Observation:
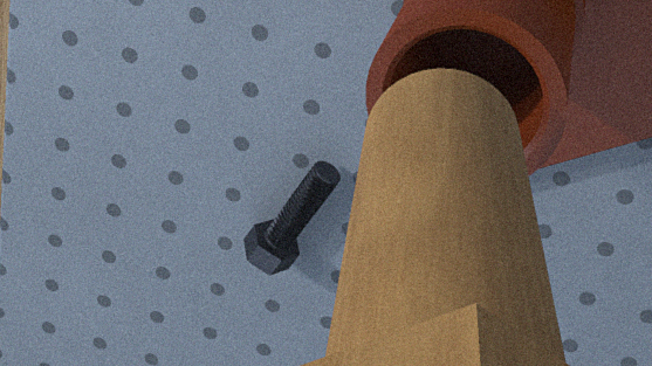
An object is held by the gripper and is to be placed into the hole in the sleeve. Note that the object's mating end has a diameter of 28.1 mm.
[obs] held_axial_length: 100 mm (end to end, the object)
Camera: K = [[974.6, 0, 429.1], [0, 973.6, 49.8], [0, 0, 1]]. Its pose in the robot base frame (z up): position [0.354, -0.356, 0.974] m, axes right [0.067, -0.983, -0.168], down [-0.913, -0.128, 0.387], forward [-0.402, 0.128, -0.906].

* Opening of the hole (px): (464, 103)
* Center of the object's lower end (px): (442, 141)
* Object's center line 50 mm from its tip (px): (443, 295)
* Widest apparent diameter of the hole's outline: 156 px
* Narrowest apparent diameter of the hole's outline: 138 px
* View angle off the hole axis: 27 deg
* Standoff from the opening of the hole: 15.9 mm
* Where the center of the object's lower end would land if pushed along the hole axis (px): (454, 103)
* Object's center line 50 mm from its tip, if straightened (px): (383, 316)
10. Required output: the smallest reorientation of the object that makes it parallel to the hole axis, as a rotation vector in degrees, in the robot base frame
[-9, -5, 0]
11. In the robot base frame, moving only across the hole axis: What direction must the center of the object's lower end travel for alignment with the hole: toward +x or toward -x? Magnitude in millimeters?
+x, 0.1 mm
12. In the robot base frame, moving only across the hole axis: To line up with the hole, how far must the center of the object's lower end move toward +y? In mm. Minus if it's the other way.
-2.0
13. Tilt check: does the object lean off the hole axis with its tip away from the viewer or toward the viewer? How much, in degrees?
Away, 7 deg
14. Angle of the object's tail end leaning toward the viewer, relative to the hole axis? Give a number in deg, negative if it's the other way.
+7
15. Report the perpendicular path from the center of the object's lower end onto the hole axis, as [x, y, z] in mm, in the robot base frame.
[0.1, -2.0, 0.0]
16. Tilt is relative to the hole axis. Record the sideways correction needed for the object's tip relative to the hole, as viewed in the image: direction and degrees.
Right, 8°
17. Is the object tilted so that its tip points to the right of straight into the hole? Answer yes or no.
no
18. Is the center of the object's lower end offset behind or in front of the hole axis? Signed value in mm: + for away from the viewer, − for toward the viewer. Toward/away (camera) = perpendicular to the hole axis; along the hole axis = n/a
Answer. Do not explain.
+0.5
